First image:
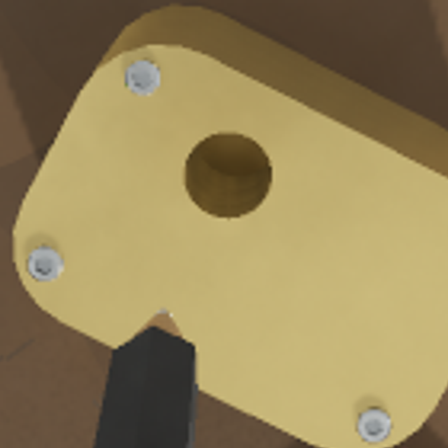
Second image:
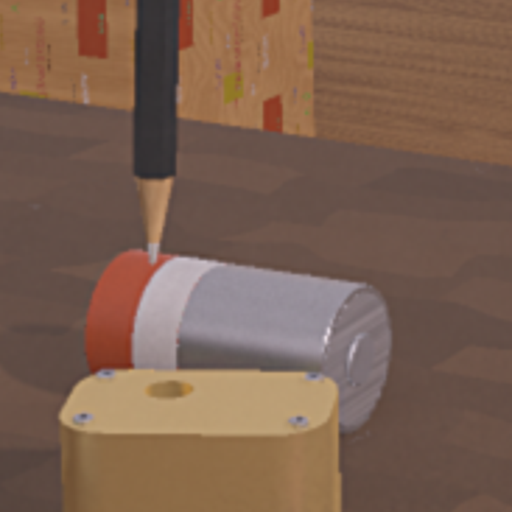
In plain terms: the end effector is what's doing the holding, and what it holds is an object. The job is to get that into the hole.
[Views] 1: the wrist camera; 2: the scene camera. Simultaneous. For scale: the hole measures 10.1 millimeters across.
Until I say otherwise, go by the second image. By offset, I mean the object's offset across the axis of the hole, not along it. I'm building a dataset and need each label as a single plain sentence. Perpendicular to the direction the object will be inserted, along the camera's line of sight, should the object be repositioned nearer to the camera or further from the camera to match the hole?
It should be repositioned further from the camera.
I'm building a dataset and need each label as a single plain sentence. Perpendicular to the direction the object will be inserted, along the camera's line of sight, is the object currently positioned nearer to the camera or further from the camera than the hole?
It is positioned nearer to the camera.
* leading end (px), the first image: (163, 312)
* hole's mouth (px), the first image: (228, 175)
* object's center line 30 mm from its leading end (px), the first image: (149, 414)
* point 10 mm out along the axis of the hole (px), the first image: (223, 196)
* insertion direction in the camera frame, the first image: [-0.07, -0.12, 0.99]
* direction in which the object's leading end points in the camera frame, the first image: [-0.11, -0.13, 0.99]
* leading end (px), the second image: (152, 263)
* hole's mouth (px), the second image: (168, 389)
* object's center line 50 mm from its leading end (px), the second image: (157, 16)
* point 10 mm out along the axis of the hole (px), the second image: (167, 342)
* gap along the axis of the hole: 29.6 mm
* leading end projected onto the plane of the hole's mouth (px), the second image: (156, 405)
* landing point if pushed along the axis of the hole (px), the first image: (185, 237)
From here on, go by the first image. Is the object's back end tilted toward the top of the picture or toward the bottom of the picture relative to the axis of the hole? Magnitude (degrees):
0°
